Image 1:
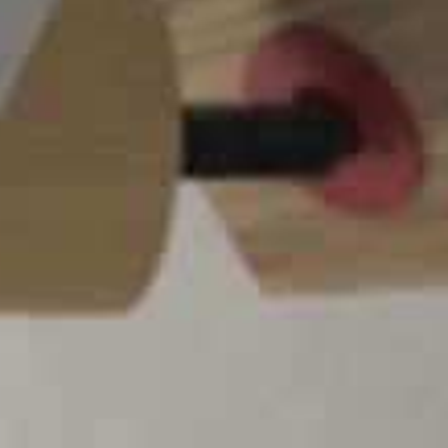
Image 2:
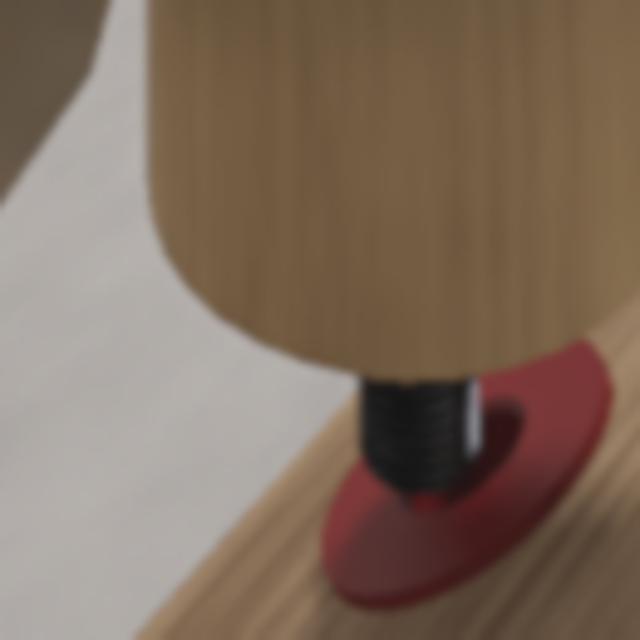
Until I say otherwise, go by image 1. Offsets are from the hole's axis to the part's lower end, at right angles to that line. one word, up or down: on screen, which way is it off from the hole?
down

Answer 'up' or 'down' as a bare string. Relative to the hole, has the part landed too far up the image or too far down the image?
down

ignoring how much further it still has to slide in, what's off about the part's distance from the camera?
it's too close

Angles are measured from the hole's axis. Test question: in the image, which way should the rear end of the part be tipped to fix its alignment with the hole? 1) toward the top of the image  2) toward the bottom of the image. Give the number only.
2

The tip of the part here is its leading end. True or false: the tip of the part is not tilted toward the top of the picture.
True

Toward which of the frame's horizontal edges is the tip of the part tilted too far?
Toward the bottom edge
